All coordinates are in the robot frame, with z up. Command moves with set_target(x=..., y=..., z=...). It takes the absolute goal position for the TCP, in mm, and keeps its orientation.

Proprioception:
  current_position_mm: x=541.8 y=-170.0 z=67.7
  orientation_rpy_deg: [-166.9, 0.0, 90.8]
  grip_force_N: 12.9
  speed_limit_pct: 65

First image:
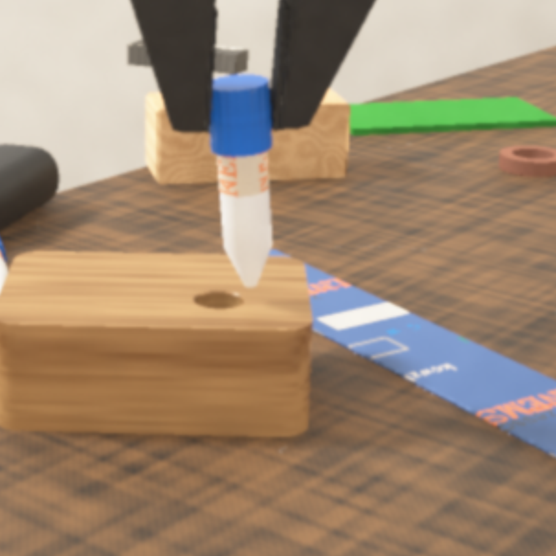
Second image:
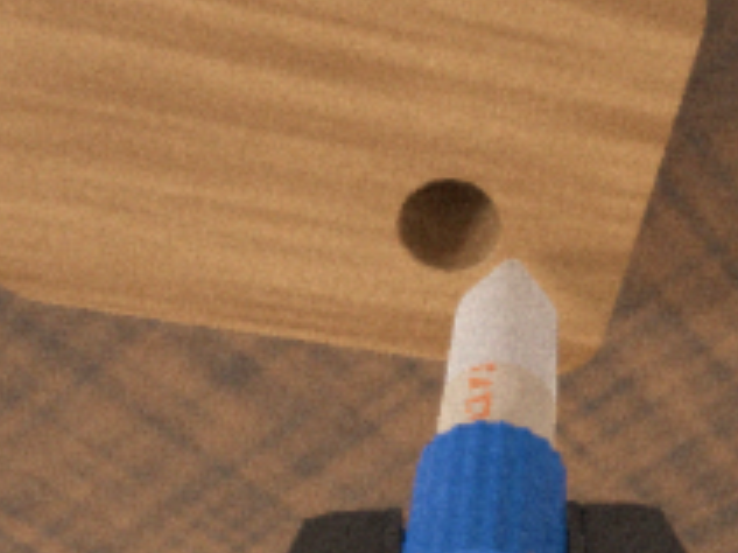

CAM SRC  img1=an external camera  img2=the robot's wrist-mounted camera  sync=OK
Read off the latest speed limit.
65%

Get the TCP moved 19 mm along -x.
set_target(x=522.8, y=-170.0, z=67.7)
